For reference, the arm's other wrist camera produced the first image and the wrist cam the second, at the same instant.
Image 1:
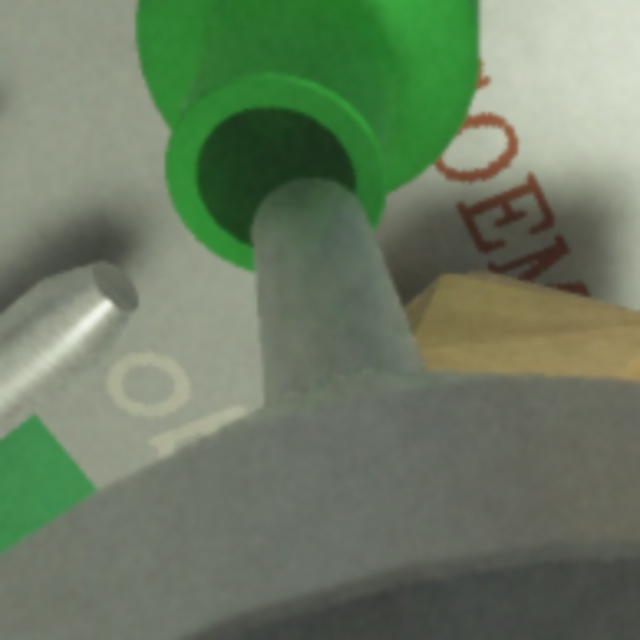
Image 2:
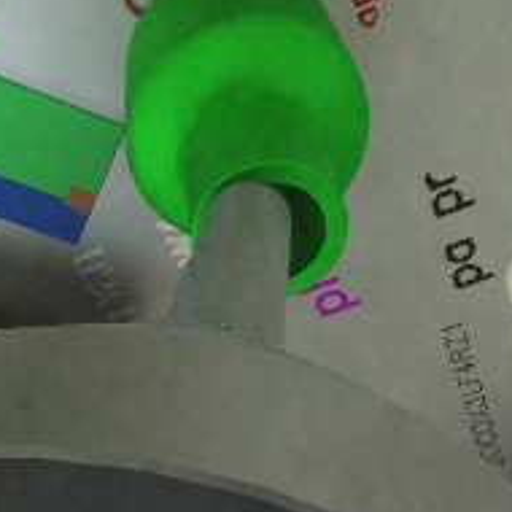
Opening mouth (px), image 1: (276, 182)
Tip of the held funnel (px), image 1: (310, 230)
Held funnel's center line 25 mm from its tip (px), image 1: (342, 374)
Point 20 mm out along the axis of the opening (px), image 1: (248, 289)
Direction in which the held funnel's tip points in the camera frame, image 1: [-0.20, -0.60, 0.77]
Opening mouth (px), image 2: (269, 235)
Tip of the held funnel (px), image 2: (249, 220)
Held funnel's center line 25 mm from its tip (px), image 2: (225, 325)
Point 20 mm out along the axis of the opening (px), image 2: (288, 315)
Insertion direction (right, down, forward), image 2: [0.00, -0.62, 0.79]
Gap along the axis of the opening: 3 mm
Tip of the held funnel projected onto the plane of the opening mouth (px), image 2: (247, 210)
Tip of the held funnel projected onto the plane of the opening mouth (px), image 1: (313, 216)
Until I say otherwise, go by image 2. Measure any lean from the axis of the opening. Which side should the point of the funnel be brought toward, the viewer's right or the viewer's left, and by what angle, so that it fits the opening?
The viewer's left, 11°
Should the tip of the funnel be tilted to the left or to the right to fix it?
The tip should be tilted to the left.
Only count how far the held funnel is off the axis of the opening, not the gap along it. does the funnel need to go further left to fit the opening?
no
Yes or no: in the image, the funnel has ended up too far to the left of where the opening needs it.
Yes
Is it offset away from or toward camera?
Toward
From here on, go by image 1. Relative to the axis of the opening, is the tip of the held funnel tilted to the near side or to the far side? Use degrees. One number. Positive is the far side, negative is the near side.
4
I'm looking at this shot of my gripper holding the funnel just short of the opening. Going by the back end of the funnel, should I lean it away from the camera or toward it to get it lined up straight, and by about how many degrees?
Away from the camera, 4°
